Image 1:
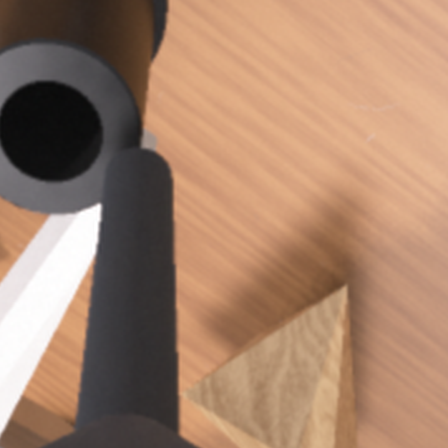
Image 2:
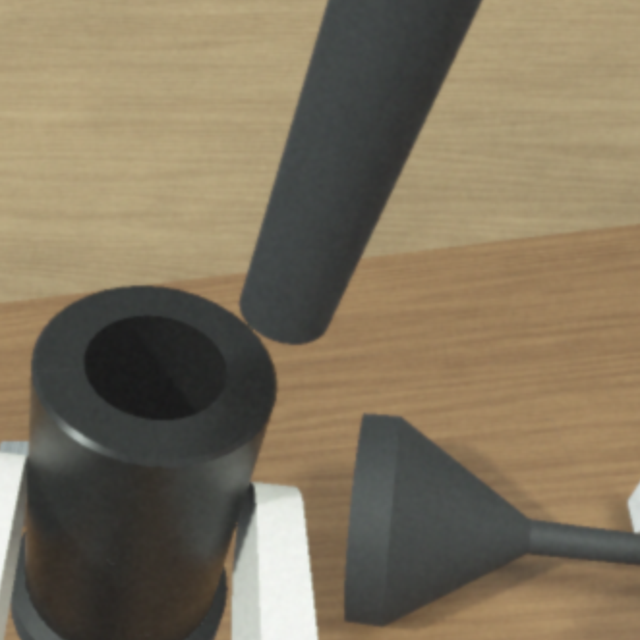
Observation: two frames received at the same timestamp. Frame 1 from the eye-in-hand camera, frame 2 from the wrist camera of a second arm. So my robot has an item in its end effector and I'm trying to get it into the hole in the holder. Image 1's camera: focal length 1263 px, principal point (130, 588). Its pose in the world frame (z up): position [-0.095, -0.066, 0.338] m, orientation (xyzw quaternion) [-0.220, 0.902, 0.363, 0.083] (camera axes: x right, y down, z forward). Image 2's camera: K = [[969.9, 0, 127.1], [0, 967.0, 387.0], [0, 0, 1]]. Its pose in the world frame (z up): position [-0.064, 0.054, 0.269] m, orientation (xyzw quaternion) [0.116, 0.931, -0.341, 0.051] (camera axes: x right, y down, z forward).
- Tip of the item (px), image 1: (138, 179)
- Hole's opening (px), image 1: (50, 132)
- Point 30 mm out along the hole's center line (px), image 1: (17, 282)
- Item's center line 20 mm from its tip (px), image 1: (133, 288)
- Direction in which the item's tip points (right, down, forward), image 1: [0.03, -0.75, 0.66]
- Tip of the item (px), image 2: (284, 310)
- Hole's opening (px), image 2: (155, 365)
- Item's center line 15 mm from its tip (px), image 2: (341, 160)
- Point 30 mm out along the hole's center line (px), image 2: (213, 21)
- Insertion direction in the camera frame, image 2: [-0.09, 0.67, 0.74]
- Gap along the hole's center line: 5 mm
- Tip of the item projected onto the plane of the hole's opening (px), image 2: (272, 350)
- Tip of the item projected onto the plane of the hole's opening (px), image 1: (140, 158)
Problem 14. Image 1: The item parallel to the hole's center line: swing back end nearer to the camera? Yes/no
Yes
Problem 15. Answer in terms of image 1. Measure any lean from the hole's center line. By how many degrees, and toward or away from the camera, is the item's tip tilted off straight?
3 degrees, toward the camera.
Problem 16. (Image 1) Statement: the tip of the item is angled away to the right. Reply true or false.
false
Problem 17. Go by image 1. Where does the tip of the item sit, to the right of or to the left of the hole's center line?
Right
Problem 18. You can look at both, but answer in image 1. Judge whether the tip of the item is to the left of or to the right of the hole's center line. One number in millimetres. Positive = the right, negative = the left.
10
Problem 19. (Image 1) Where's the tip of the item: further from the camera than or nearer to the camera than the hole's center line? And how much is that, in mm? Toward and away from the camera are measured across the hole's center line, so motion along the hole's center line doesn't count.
1 mm further
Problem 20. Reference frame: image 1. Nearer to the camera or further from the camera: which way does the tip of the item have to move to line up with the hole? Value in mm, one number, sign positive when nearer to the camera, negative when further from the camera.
1
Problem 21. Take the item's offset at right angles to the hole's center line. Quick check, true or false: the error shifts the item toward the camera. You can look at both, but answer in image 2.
False
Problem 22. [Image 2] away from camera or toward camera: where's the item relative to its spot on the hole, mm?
away from camera, 5 mm
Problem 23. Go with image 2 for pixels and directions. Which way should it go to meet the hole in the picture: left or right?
Left
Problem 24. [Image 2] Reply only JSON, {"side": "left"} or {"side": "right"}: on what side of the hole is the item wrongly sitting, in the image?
{"side": "right"}
